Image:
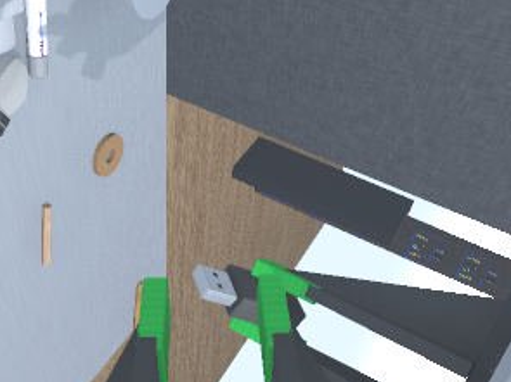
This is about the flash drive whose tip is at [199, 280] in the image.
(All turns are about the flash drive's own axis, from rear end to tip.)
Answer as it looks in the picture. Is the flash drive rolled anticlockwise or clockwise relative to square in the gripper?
clockwise
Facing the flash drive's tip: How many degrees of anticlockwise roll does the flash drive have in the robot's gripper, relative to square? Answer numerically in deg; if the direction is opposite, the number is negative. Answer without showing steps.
-24
